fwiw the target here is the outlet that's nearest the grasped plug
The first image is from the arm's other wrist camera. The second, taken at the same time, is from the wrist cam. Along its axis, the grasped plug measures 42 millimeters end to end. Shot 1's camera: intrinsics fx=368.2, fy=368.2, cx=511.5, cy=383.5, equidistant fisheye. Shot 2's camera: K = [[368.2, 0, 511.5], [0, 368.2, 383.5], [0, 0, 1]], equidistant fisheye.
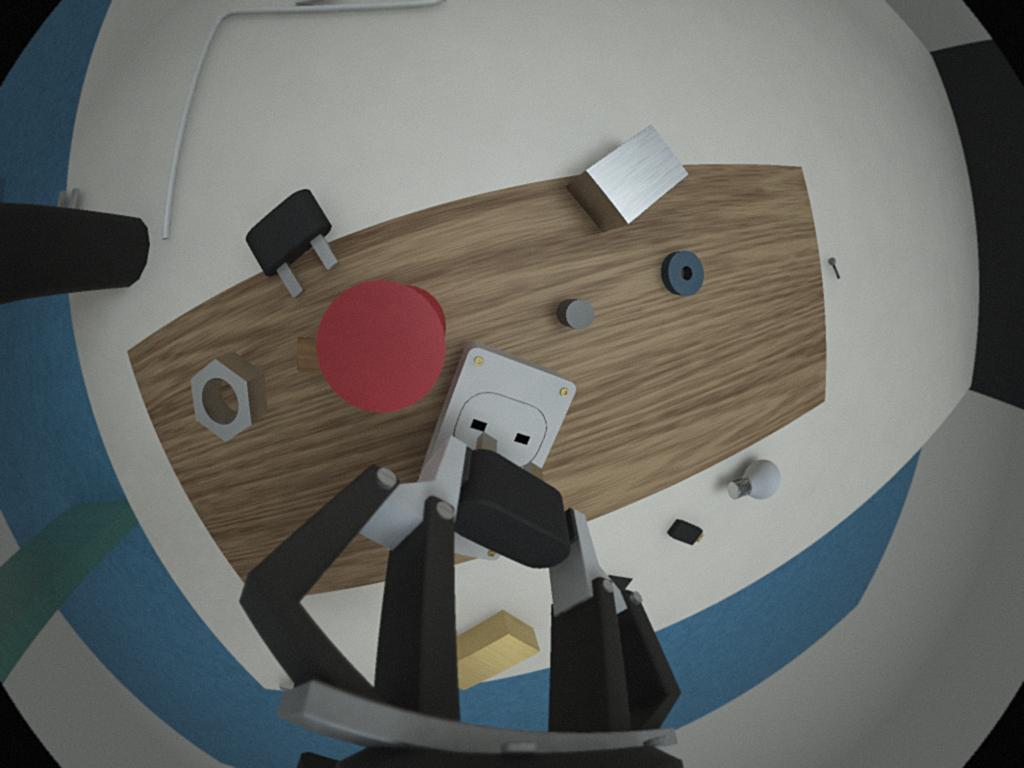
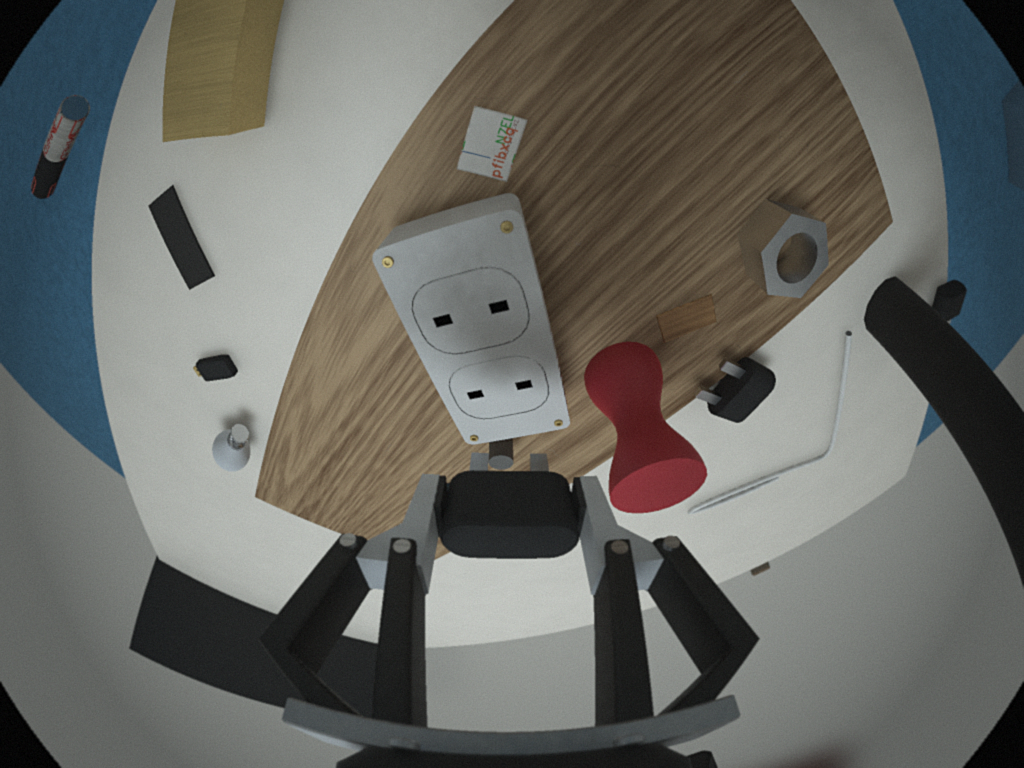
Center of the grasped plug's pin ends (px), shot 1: [510, 453]
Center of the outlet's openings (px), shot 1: [500, 432]
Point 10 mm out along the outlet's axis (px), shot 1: [504, 440]
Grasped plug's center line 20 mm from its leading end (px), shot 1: [511, 489]
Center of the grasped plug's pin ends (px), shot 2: [509, 456]
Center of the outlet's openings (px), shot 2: [499, 389]
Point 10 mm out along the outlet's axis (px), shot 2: [499, 406]
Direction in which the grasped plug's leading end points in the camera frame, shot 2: [-0.01, -0.45, 0.89]
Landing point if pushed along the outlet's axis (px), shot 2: [508, 394]
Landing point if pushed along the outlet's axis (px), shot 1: [498, 423]

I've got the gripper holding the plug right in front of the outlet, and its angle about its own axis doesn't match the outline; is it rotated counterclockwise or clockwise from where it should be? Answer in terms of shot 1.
It's rotated 16.0° clockwise from where it should be.

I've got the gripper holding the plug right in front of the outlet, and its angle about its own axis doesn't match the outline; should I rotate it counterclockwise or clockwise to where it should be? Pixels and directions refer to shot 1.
Rotate it 16.0° counterclockwise.

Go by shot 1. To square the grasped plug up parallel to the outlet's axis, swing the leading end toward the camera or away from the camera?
Away

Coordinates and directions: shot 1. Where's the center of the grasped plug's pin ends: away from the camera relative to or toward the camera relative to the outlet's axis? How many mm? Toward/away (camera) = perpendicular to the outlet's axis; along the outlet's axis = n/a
5 mm toward

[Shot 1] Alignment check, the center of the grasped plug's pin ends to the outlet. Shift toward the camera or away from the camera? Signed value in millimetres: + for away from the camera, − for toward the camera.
5
